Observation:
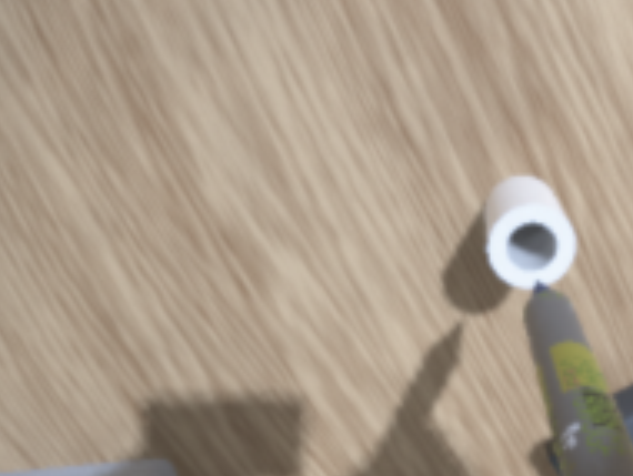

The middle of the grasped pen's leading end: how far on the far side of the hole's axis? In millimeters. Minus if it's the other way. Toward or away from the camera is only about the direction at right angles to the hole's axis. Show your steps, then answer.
Leading end at [537, 282], hole at [532, 246]
Gap along the axis ≈ 13.0 mm
Pushed straight in, it lands at [532, 264]
Its miss has a component of 17.1 px further from the camera
Scale that way ≈ 4.21 px/mm
Offset = 17.1 / 4.21 = 4.1 mm
Answer: 4.1
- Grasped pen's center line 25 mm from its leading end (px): [551, 323]
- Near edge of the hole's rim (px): [524, 223]
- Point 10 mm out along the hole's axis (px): [535, 259]
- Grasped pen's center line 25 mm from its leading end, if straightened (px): [550, 324]
